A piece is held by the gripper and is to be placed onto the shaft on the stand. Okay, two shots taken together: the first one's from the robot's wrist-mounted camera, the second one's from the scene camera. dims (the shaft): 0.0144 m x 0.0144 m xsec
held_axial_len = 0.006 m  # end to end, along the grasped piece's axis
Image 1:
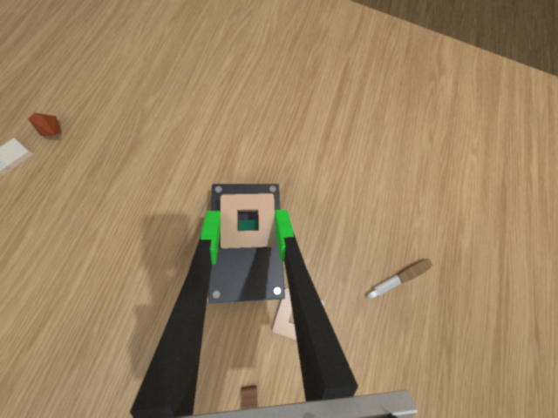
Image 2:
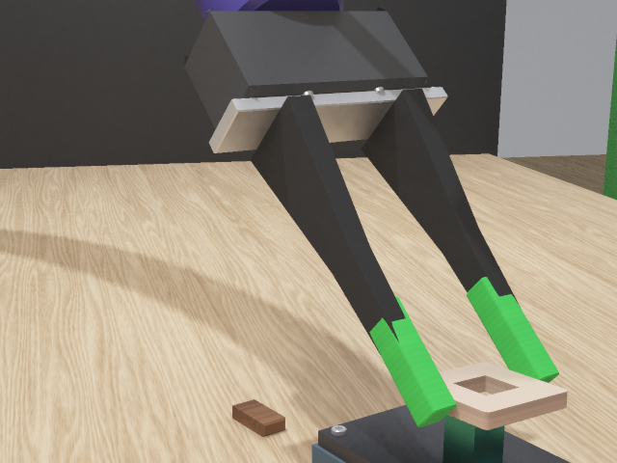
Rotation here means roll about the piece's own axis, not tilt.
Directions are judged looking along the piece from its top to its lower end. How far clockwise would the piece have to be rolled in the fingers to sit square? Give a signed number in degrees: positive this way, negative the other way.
0
